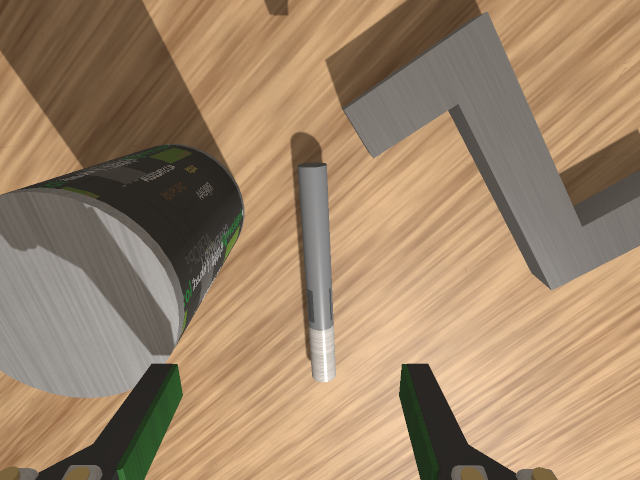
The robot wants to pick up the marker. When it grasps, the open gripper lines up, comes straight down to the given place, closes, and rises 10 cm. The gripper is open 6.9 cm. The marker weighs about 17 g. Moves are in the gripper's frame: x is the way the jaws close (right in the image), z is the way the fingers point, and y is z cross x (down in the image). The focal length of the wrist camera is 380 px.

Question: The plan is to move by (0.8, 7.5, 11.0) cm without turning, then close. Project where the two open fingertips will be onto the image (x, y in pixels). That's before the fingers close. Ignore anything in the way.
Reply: (265, 352) and (370, 352)

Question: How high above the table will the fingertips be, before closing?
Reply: 0.8 cm

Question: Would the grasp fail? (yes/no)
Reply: no

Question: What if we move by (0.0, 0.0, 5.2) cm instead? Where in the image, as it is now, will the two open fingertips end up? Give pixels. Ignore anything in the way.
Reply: (221, 297) and (377, 297)

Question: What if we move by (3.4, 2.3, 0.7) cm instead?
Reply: (291, 417) and (487, 418)

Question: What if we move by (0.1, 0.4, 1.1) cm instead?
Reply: (196, 364) and (396, 364)

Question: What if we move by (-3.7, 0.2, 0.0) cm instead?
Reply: (65, 383) and (282, 383)

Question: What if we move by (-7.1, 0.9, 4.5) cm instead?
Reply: (57, 322) and (215, 322)

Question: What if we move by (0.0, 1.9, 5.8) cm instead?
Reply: (228, 326) and (373, 326)

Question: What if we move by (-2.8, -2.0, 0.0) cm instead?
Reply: (77, 325) and (309, 324)

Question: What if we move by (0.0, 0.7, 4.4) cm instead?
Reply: (218, 319) and (379, 319)
